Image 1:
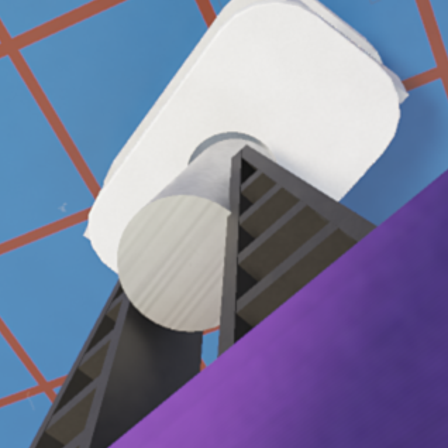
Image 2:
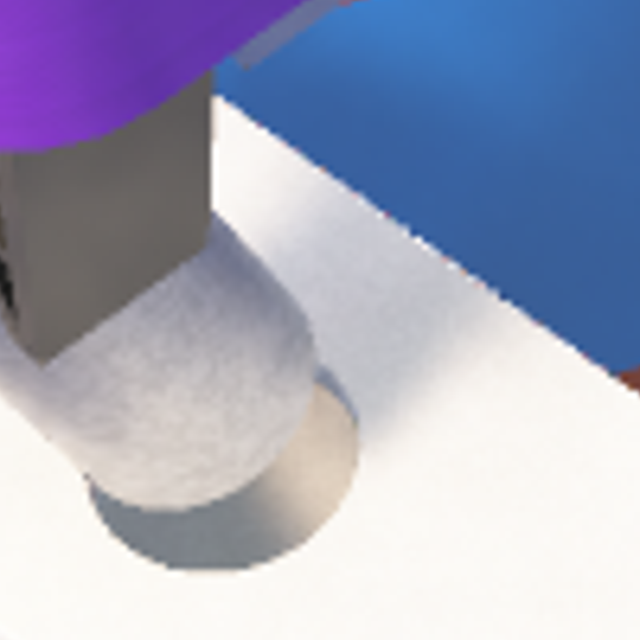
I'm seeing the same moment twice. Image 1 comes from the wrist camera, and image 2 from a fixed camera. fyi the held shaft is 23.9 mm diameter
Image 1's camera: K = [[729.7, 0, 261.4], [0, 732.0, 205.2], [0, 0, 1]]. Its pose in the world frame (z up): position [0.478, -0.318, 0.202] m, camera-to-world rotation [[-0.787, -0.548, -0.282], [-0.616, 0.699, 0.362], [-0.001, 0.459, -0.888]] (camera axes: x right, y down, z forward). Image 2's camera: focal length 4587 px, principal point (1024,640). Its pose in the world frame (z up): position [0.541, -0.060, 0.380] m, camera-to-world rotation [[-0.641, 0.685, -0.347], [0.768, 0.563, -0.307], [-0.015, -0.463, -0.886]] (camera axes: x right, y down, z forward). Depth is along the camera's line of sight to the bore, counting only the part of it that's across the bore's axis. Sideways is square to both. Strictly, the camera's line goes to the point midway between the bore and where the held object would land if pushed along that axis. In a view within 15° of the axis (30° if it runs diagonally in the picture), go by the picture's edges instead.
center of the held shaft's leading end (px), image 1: (236,186)
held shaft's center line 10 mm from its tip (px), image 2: (139,335)
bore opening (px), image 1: (232,174)
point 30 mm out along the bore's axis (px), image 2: (160,272)
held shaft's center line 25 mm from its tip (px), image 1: (221,209)
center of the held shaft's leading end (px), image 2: (188,383)
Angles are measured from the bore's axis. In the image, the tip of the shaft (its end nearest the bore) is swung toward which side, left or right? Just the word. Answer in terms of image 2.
right
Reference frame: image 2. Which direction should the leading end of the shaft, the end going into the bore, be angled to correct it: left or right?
left
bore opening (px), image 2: (222,452)
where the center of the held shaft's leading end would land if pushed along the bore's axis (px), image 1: (237,170)
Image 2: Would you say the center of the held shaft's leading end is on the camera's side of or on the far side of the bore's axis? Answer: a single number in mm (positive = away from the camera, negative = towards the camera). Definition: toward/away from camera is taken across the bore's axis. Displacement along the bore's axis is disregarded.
1.7
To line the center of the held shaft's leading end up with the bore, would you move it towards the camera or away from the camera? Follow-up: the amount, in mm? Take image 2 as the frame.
1.7 mm towards
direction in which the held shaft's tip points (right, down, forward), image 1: [0.10, -0.23, 0.97]
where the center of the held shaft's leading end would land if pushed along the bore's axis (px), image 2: (207,439)
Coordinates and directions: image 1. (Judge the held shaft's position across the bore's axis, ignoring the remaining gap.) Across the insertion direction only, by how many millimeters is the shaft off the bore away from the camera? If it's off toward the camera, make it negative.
-1.5 mm
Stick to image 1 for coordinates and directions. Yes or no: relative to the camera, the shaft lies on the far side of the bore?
No
